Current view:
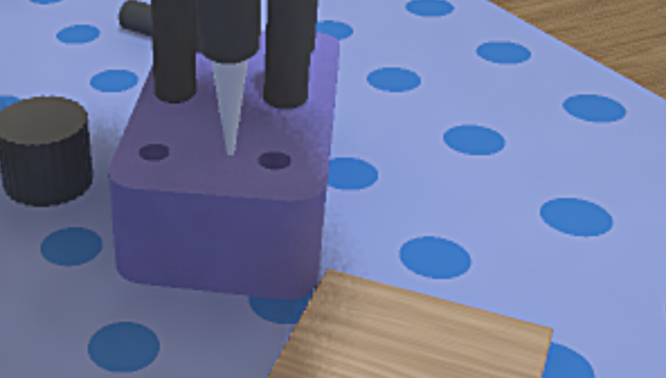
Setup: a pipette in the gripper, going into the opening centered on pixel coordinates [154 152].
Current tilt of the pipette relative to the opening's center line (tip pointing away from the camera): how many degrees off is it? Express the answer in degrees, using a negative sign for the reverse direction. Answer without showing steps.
+8
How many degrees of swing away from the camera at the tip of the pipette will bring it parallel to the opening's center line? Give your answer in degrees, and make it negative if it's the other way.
-8
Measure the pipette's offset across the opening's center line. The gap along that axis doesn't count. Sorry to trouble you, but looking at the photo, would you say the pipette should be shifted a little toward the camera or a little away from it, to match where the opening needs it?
away
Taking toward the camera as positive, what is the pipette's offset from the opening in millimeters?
38.0 mm
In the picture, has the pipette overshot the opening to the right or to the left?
It has overshot to the right.
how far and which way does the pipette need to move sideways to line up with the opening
22.1 mm left
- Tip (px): (230, 152)
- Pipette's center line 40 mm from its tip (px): (229, 26)
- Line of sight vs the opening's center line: 57°
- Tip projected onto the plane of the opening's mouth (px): (229, 222)
